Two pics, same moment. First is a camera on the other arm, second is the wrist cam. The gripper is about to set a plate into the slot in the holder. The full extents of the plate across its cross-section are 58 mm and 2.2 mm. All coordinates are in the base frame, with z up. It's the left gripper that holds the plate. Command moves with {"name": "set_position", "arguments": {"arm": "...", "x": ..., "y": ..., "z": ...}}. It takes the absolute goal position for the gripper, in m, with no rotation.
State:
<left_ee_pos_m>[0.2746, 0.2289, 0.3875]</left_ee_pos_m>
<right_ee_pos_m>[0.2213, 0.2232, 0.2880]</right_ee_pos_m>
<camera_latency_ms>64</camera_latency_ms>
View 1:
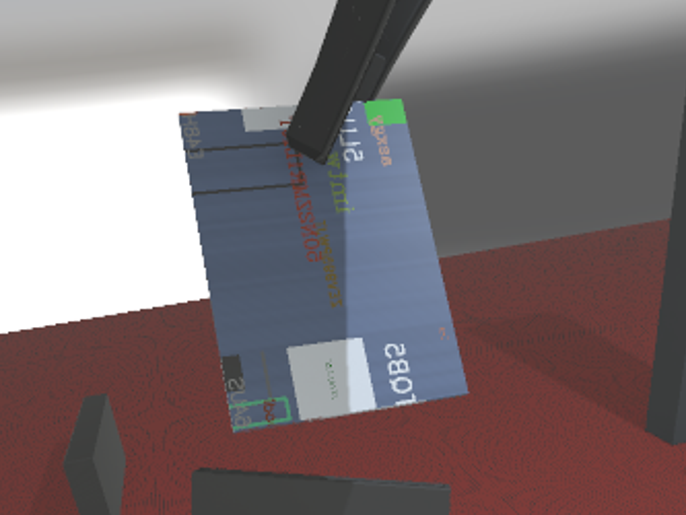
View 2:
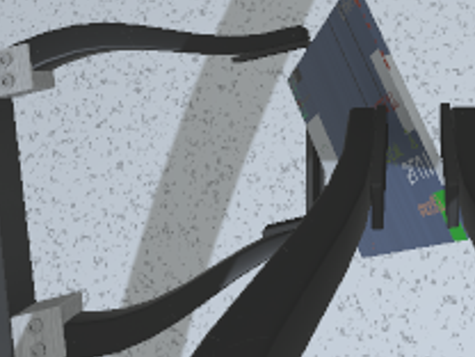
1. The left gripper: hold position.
{"name": "set_position", "arguments": {"arm": "left", "x": 0.2746, "y": 0.2289, "z": 0.3875}}
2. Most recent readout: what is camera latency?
64 ms
